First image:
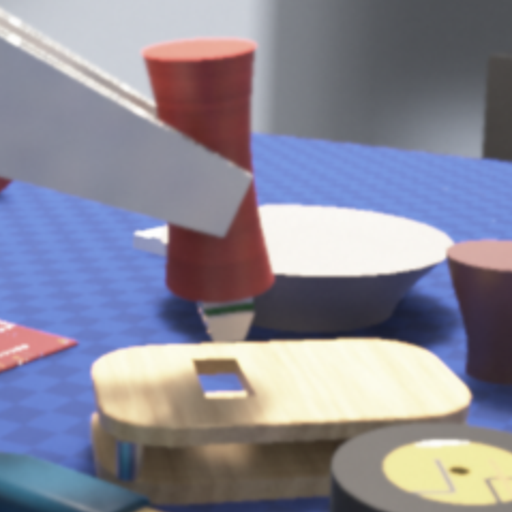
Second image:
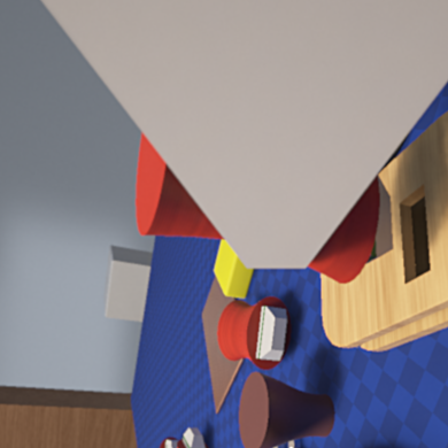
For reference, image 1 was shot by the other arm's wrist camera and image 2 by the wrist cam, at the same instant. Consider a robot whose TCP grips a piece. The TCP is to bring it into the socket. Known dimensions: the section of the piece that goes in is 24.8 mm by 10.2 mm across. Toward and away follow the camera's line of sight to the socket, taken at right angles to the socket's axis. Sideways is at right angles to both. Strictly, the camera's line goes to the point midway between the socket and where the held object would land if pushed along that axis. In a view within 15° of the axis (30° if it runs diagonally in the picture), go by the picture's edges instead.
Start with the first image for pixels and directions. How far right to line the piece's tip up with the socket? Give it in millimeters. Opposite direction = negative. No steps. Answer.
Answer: 0.0

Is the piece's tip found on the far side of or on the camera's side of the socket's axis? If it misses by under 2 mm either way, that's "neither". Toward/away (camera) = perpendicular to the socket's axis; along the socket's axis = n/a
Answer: neither

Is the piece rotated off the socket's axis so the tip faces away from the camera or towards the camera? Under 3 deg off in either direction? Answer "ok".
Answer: ok

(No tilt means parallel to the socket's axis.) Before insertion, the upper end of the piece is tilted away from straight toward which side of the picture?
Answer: Left

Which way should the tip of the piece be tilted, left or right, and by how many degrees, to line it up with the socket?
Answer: Left, 7 degrees

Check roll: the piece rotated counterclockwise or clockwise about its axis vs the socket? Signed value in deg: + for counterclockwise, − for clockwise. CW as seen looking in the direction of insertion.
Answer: -1
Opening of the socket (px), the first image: [222, 376]
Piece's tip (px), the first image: [223, 331]
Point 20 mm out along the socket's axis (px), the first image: [225, 287]
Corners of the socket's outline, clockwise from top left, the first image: [190, 358], [236, 356], [256, 395], [206, 397]
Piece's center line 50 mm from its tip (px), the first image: [203, 105]
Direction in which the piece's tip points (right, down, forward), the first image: [0.07, 0.98, 0.19]
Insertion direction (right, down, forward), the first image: [-0.05, 0.98, 0.17]
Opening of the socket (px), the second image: [414, 234]
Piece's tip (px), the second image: [383, 227]
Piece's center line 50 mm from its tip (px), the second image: [208, 168]
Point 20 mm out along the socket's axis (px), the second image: [352, 219]
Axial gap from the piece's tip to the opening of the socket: 10.1 mm
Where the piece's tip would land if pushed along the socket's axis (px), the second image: [414, 234]
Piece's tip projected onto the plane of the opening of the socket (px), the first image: [222, 376]
